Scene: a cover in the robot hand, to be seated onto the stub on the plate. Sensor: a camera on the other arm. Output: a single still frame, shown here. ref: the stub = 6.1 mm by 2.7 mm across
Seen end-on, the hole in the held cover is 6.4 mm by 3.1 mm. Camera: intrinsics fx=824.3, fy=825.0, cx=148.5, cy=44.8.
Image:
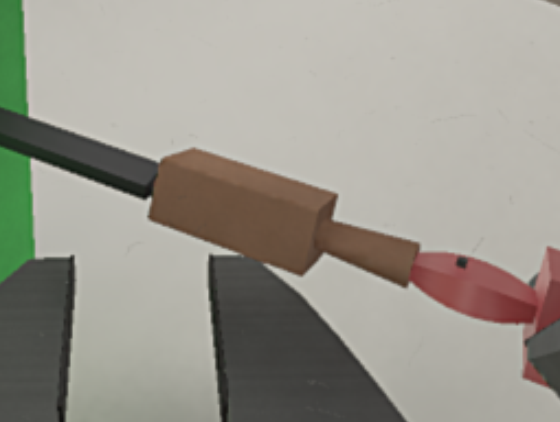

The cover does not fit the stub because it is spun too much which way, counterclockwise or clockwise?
clockwise
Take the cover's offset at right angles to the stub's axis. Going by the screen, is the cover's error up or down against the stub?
The error is up on the screen.
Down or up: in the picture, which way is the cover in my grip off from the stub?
up
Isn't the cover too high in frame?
Yes
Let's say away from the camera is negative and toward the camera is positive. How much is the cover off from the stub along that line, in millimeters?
+2 mm
